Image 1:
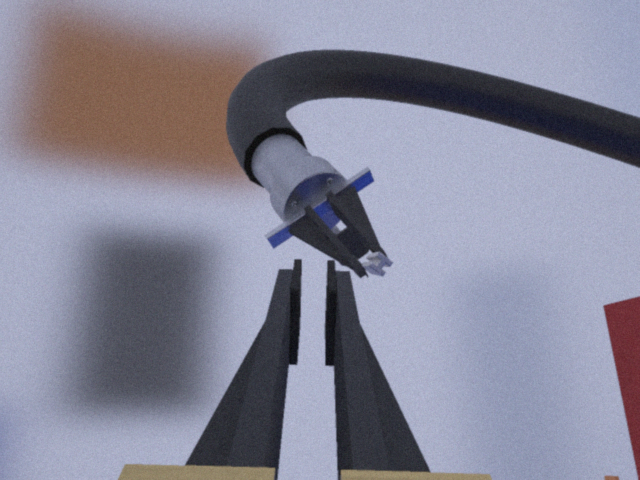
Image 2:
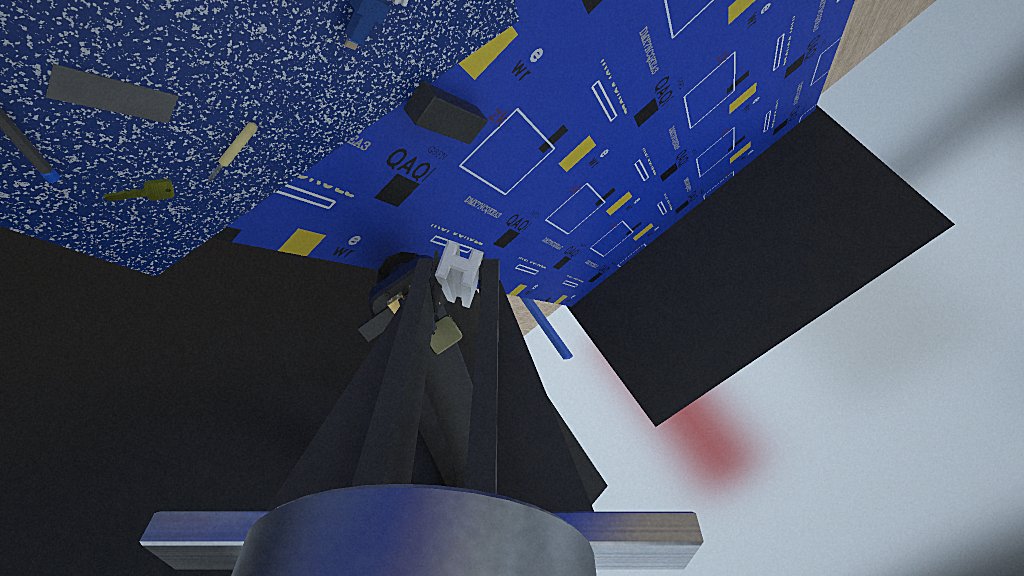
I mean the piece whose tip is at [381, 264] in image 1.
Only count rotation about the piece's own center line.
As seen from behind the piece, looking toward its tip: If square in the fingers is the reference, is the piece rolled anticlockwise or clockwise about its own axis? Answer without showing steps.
clockwise
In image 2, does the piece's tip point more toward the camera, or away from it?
away
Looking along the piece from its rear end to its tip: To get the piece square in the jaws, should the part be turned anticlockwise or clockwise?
anticlockwise
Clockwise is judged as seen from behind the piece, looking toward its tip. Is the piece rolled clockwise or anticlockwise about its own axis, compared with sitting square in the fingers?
clockwise
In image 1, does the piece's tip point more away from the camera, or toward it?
toward
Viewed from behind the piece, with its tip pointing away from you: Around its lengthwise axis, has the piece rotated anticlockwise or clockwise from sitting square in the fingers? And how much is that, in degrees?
clockwise, 19 deg
